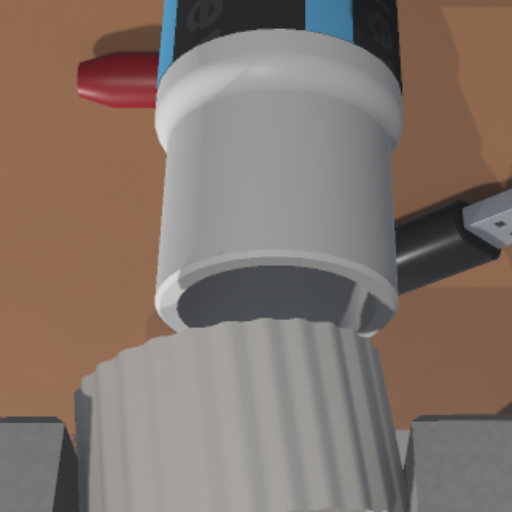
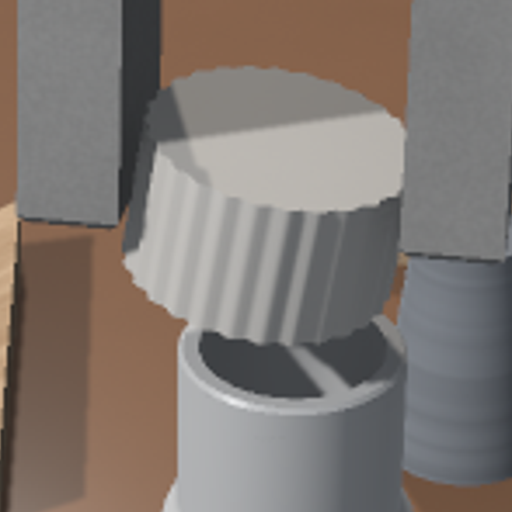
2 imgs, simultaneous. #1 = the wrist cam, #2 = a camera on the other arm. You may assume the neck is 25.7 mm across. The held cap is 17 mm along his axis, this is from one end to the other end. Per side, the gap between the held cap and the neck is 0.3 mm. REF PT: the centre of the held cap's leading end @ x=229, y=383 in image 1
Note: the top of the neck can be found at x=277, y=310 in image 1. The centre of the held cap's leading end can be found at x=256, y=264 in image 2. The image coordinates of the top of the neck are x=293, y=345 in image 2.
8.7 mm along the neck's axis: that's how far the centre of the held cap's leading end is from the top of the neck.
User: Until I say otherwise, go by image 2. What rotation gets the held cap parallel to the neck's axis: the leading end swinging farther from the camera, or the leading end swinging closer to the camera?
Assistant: closer
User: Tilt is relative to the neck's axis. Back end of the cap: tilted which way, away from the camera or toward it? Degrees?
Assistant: Toward the camera, 2°
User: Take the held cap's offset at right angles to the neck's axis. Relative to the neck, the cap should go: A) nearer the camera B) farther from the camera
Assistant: A
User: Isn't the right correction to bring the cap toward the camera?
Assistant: Yes
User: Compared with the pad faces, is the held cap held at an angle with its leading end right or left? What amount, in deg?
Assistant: 9° left
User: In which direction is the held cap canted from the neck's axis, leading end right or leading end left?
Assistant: left
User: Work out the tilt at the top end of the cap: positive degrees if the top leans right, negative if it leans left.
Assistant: +9°
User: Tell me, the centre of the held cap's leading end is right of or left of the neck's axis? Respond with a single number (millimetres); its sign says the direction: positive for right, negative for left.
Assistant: -4.2
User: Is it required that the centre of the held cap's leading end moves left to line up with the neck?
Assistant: no
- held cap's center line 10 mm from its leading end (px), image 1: x=242, y=484
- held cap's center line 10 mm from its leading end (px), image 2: x=272, y=189
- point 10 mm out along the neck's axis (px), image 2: x=295, y=268
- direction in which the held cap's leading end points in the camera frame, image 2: [-0.18, 0.90, 0.40]
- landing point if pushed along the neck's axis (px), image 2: x=255, y=331
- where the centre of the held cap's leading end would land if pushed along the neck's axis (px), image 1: x=232, y=302
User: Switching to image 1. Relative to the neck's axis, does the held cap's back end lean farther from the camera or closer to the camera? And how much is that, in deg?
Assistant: 1° farther
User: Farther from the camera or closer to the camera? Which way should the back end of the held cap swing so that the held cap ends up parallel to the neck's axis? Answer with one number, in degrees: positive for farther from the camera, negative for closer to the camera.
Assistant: -1
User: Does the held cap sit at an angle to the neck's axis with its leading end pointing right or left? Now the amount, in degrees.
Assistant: 9° left
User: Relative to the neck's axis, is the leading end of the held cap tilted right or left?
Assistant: left
